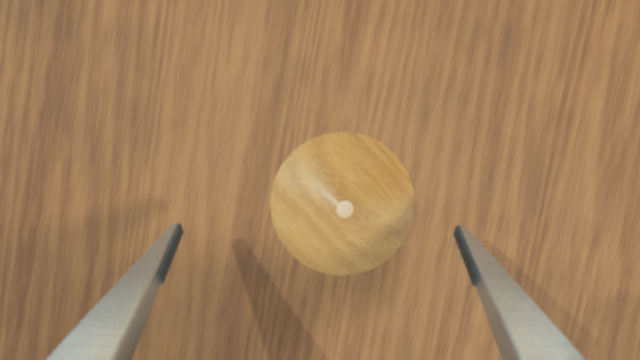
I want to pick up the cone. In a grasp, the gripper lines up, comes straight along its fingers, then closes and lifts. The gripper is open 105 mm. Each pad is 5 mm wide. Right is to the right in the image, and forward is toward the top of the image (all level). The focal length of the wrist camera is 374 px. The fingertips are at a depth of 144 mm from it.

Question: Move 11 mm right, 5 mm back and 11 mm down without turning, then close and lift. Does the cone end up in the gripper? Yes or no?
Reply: No
